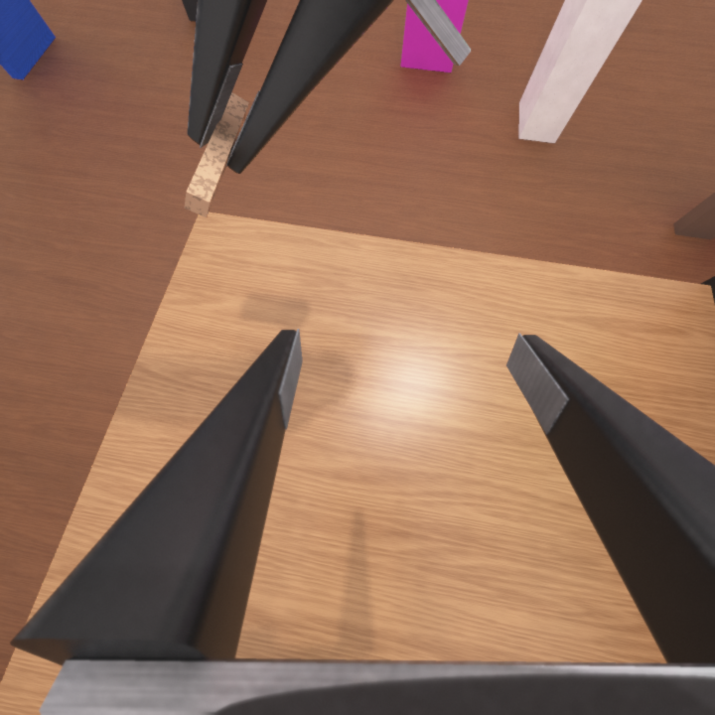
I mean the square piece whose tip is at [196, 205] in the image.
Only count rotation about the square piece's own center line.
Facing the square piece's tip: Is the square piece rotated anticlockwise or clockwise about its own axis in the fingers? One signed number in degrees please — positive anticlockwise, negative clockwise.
6

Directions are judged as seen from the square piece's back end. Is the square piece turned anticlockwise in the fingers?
no

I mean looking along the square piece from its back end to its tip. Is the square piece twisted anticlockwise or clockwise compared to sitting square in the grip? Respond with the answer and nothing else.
clockwise
